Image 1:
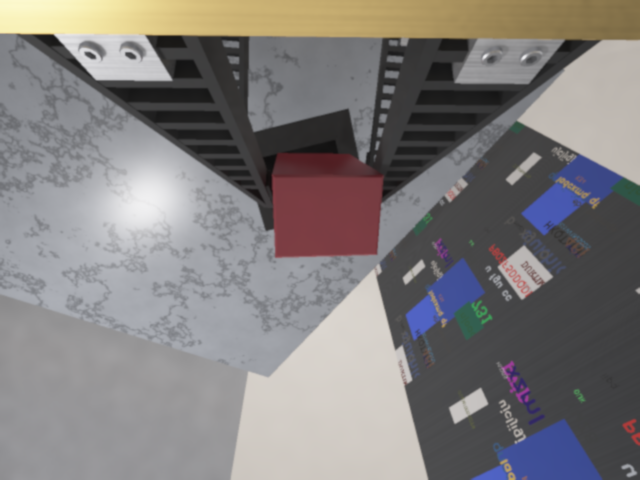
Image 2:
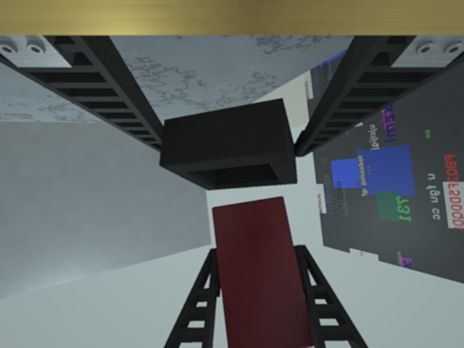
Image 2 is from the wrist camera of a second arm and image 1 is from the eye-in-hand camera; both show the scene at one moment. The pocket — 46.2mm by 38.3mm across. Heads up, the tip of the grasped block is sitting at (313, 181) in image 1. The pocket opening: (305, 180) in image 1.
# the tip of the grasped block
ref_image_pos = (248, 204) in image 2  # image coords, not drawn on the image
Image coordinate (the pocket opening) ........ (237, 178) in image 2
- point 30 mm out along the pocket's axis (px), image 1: (299, 187)
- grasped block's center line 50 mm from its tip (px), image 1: (322, 204)
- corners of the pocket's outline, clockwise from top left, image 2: (189, 172), (268, 164), (279, 182), (216, 187)
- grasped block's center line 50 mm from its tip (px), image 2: (263, 297)
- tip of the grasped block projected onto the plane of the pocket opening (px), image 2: (247, 177)
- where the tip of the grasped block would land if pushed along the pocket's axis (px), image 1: (315, 177)

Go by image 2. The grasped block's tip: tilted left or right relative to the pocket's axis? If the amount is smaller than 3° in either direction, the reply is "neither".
left

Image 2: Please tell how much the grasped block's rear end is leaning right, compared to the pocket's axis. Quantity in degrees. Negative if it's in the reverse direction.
9

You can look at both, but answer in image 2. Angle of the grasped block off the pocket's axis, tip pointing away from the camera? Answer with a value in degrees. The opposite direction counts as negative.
-2

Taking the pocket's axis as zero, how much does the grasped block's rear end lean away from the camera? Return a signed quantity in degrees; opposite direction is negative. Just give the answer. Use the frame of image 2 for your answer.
2

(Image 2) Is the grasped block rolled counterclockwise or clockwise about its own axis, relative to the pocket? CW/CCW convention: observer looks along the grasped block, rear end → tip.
clockwise

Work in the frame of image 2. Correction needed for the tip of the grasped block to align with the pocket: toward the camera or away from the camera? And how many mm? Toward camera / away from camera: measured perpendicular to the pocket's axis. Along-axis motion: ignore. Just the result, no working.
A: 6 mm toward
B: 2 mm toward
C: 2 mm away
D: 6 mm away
C

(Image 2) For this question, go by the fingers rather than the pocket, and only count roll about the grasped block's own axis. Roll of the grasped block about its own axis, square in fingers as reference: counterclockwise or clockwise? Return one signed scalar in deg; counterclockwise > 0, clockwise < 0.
-1

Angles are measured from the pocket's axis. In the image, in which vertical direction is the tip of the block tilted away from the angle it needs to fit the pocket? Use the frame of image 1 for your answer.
Up

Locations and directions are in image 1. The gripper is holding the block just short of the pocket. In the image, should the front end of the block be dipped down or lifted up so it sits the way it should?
down
